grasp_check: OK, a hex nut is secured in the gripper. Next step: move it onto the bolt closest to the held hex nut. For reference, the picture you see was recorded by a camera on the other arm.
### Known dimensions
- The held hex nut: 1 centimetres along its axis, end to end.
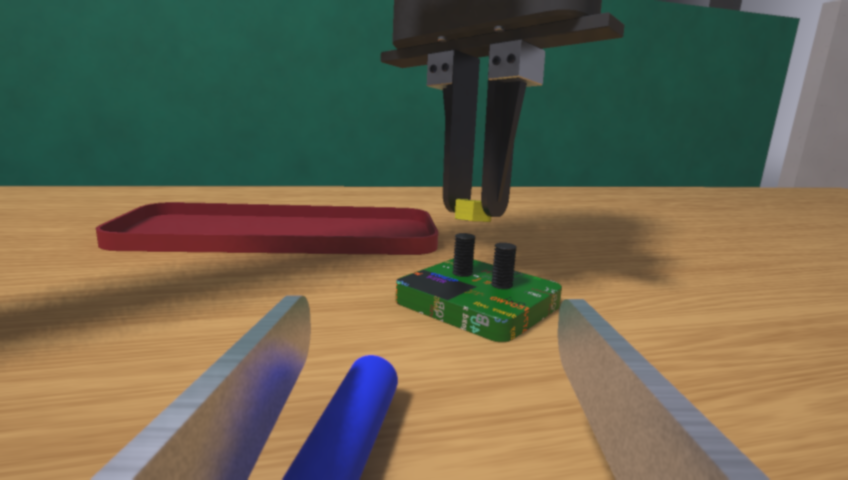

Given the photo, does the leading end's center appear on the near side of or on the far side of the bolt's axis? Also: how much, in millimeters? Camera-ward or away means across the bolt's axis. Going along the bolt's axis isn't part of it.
5.2 mm to the near side

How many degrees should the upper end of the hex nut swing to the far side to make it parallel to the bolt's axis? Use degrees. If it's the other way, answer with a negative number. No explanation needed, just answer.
-9

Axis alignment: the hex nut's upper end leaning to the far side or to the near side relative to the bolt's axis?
far side

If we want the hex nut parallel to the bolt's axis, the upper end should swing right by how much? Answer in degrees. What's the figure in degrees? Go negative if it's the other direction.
-1

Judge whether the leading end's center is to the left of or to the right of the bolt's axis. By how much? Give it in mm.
3.7 mm right

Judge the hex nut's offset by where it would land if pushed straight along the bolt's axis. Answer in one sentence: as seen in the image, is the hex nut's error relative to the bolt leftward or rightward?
Its error is rightward.
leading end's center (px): (473, 219)
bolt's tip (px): (465, 235)
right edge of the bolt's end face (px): (475, 236)
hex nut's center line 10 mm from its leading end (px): (474, 201)
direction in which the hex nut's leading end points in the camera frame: [-0.08, 0.99, 0.13]
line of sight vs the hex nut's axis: 86 deg

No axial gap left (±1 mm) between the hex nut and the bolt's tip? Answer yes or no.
no
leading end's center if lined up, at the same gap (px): (466, 217)
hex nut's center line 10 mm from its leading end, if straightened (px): (474, 201)
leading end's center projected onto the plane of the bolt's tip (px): (471, 238)
